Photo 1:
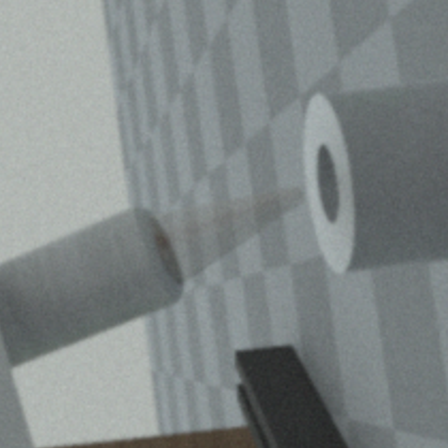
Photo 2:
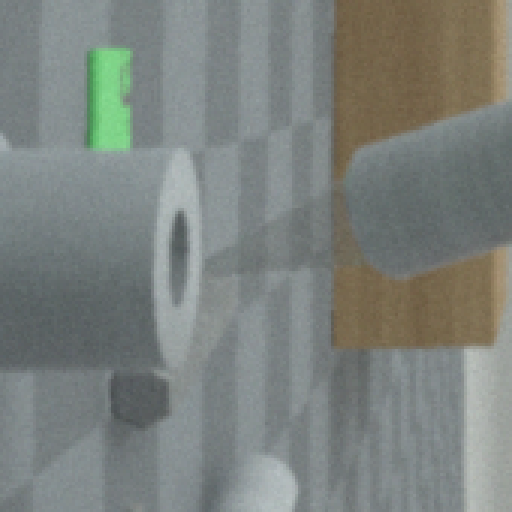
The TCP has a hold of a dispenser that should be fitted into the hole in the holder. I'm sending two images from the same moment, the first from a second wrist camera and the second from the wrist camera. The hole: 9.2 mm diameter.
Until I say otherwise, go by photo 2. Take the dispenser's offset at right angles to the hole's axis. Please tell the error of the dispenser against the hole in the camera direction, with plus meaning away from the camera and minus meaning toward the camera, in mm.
-1 mm
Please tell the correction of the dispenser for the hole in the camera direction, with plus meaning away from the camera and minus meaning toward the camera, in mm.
+1 mm
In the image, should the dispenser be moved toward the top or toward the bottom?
Top
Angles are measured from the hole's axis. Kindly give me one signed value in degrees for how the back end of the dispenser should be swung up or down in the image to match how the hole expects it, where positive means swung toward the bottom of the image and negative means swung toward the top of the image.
+15°
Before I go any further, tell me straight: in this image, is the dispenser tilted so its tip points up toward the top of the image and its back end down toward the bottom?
No
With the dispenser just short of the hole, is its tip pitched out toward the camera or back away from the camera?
Back away from the camera
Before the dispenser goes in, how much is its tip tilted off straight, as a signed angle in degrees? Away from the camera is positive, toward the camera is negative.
+17°
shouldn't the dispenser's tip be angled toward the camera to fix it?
yes
